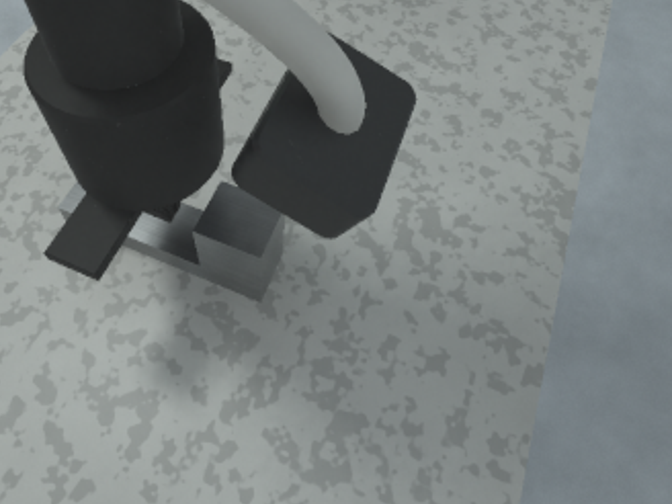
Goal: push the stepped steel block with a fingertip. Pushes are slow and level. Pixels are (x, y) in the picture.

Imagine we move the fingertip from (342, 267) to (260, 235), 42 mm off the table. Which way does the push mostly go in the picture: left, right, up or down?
left

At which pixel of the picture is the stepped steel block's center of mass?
(195, 233)

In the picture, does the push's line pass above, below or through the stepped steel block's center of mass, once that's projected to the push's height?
Through it

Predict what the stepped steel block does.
It slides along with almost no turn.
